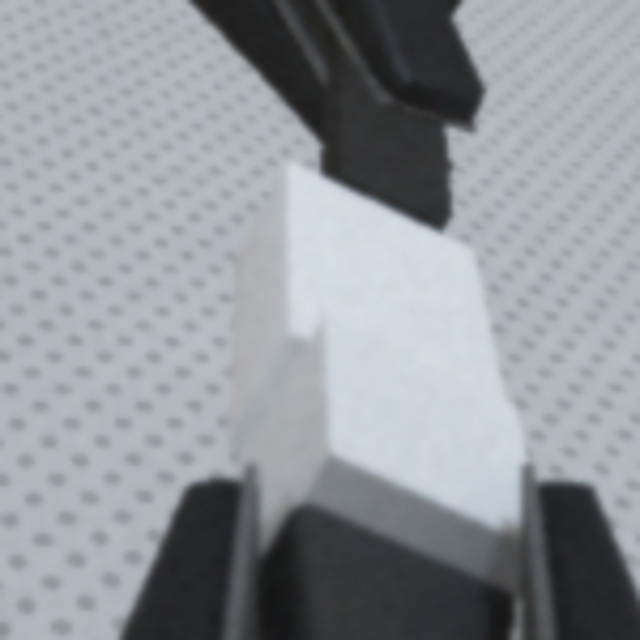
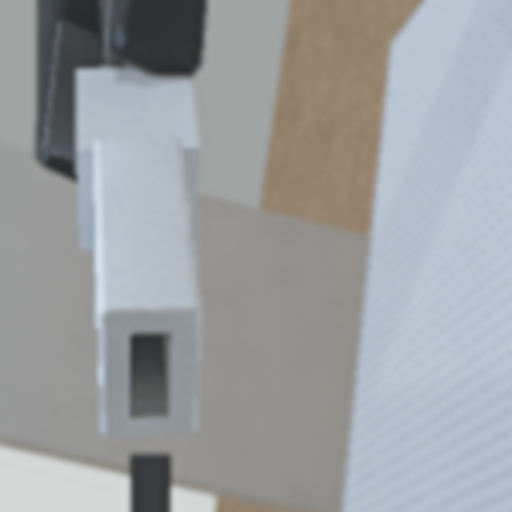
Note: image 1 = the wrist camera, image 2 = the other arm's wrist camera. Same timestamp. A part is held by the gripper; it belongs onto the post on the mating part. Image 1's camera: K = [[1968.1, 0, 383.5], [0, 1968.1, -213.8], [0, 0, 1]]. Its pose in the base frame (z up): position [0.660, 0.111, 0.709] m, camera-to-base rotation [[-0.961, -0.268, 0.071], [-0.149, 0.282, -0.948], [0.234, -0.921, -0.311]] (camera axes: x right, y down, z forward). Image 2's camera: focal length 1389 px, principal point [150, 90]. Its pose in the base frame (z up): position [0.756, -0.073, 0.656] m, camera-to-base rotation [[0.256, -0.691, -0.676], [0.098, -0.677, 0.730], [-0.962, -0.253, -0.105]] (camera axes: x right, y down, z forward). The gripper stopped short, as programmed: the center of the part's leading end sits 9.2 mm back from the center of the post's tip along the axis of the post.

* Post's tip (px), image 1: [385, 208]
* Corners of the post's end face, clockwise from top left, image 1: [342, 175], [438, 224], [428, 240], [332, 192]

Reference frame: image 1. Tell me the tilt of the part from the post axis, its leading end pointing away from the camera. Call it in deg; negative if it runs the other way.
2

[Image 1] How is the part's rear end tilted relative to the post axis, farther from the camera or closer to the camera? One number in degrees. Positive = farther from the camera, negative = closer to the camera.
-2
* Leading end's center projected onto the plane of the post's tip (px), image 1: [357, 193]

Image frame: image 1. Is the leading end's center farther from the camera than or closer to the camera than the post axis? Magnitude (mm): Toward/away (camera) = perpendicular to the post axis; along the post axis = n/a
Closer, 1.2 mm

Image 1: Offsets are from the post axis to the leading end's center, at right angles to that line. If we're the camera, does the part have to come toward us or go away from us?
away from us
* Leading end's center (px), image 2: [149, 376]
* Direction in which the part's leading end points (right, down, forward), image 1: [-0.05, -0.23, 0.97]

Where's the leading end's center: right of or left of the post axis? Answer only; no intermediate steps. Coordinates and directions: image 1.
Left
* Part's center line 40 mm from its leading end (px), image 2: [131, 99]

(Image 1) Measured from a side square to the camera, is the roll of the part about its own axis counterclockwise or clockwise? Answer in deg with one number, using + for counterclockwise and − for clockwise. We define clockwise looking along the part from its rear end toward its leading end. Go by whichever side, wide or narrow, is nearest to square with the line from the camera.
-33
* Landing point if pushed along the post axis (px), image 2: [149, 466]
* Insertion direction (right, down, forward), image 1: [0.00, -0.26, 0.97]

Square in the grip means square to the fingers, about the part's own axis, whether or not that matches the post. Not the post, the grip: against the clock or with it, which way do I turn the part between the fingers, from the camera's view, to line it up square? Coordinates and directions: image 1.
against

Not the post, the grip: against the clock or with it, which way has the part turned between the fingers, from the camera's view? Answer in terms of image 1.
with
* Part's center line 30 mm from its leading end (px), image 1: [377, 514]
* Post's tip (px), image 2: [150, 486]
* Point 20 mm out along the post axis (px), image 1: [386, 356]
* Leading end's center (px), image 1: [355, 254]
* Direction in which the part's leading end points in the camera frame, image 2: [0.05, 0.56, -0.83]
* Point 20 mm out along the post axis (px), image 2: [150, 302]

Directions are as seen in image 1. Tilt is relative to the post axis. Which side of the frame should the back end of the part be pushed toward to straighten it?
Left

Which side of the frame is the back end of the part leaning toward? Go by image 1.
Right
